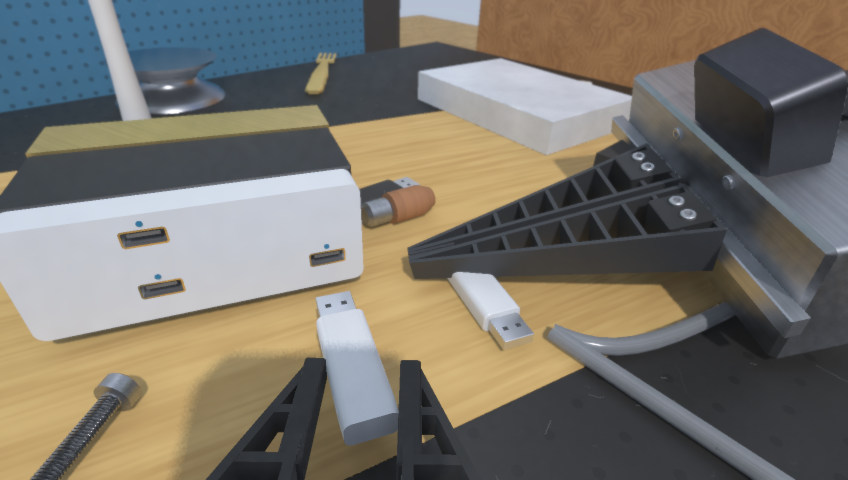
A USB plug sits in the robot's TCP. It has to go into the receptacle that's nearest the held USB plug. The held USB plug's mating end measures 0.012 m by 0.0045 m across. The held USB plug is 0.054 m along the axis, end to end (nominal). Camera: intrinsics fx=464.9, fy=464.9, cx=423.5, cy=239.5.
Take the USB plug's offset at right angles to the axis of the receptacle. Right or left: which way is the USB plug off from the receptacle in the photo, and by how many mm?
Left, 3.1 mm

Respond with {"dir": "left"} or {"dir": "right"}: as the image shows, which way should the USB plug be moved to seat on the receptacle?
{"dir": "right"}

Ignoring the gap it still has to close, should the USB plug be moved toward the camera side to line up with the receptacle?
Yes

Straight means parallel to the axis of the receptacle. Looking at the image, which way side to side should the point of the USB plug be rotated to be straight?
Left
